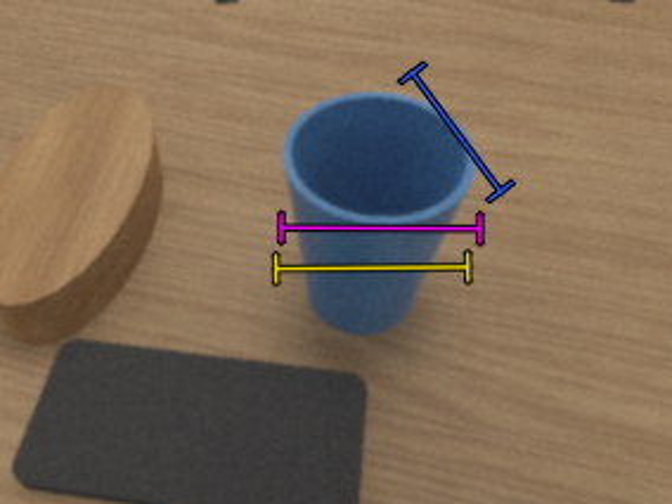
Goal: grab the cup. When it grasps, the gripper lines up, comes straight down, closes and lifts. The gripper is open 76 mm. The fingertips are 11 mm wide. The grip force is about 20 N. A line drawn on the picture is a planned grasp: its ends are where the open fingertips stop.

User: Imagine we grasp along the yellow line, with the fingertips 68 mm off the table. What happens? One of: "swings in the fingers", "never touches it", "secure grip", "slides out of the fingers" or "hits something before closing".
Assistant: slides out of the fingers
